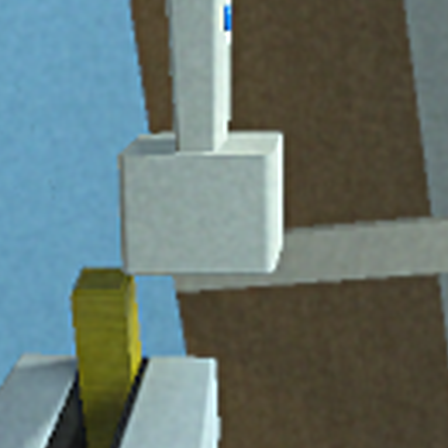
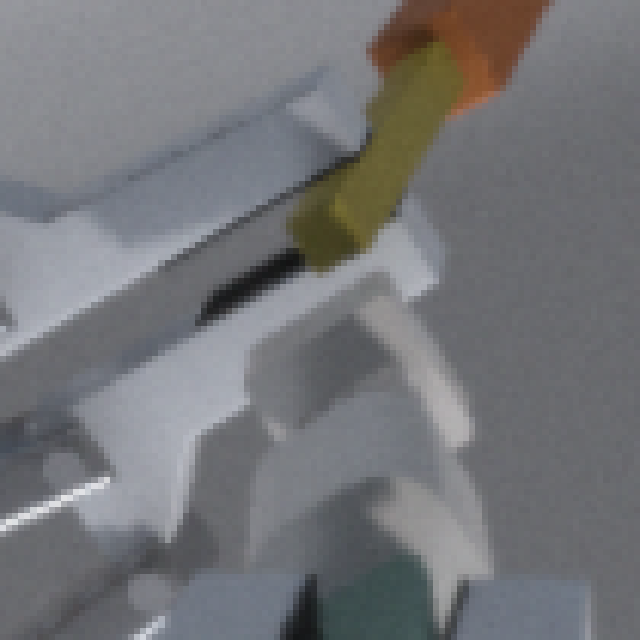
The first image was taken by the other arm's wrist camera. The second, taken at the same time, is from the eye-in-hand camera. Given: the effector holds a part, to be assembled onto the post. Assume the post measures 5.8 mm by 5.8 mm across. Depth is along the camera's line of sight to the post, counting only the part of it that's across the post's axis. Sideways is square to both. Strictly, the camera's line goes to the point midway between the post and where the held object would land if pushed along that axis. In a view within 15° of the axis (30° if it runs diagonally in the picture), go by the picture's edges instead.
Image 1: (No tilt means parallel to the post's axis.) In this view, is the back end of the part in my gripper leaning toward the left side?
No
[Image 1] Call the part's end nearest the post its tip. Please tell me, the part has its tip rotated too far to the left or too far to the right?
Too far to the left.
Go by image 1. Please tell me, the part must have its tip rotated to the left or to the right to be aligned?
To the right.
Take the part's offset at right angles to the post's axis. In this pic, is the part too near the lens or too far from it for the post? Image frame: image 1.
Too near
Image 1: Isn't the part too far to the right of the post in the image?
Yes
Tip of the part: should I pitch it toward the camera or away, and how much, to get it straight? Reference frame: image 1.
Away, 14.5°
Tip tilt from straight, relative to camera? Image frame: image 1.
14.5° toward the camera.
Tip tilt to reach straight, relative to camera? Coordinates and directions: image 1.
14.5° away from the camera.
